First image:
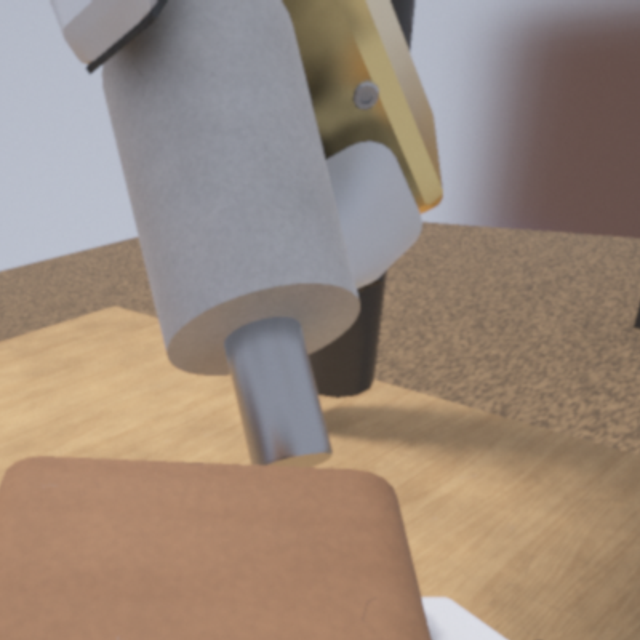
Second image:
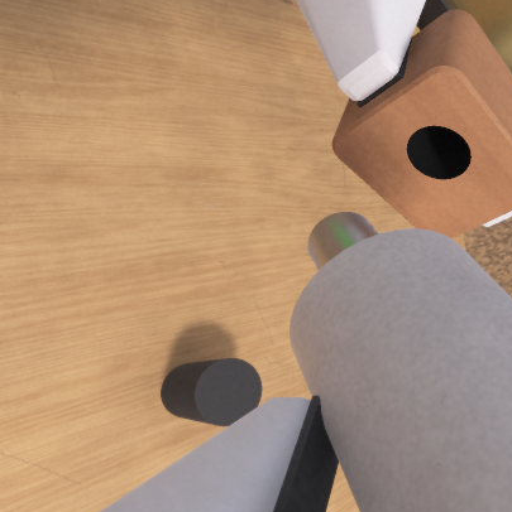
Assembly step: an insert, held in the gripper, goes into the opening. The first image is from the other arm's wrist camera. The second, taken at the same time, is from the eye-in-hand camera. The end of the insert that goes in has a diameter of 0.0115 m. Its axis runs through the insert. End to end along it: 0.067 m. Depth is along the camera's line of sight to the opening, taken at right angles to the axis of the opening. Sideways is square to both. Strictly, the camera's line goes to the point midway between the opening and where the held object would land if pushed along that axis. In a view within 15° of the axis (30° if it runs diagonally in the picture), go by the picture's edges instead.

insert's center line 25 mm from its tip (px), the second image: (404, 333)
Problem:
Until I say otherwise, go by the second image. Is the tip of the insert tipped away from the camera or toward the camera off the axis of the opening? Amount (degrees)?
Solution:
21° away
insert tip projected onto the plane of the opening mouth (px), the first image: (306, 623)
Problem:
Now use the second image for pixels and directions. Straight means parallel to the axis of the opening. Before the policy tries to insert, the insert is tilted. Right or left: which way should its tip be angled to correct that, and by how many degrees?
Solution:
Right, 31 degrees
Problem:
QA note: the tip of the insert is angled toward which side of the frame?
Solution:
Left
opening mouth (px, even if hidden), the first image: (230, 562)
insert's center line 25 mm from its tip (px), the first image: (254, 305)
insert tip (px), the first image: (293, 465)
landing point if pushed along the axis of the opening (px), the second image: (371, 144)
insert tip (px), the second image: (340, 239)
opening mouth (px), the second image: (439, 154)
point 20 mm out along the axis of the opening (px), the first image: (232, 435)
